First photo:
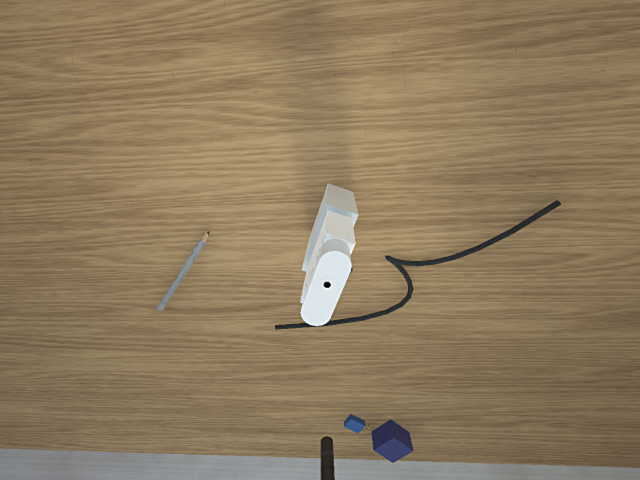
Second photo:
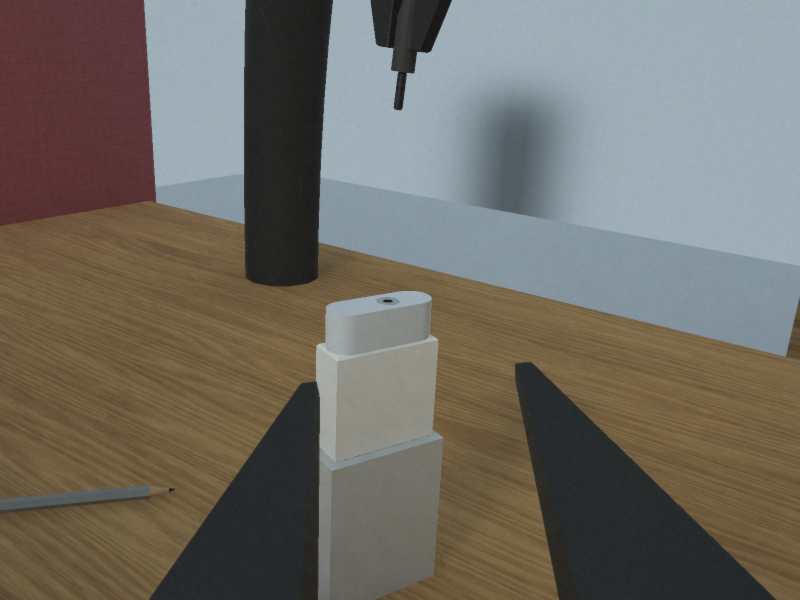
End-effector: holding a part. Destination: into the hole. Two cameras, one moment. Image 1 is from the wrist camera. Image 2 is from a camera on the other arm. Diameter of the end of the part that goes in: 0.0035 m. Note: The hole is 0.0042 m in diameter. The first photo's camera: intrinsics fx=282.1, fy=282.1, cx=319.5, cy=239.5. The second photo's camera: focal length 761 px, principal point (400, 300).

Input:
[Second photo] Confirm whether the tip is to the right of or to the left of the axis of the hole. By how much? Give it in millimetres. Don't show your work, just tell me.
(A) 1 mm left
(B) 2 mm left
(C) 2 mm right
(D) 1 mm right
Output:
D
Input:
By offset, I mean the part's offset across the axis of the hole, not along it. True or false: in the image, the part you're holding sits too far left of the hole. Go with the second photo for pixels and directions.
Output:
False
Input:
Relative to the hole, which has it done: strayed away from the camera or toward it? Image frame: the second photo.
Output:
toward
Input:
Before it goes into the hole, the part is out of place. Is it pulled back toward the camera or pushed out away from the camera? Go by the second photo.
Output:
Pulled back
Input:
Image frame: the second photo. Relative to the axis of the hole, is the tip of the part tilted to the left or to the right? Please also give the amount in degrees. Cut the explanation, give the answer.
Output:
left, 5°
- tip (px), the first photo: (326, 439)
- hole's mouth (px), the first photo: (327, 284)
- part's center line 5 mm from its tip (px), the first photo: (327, 458)
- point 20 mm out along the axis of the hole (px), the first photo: (325, 307)
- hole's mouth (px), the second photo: (387, 301)
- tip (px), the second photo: (397, 109)
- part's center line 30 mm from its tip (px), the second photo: (408, 27)
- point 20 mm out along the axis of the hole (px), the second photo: (389, 255)
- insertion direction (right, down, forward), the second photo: [-0.05, 0.94, 0.33]
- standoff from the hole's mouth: 79 mm
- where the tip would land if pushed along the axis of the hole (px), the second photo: (389, 303)
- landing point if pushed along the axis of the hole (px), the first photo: (332, 288)
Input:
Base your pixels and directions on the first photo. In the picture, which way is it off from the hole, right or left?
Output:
right
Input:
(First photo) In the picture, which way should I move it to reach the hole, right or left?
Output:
left
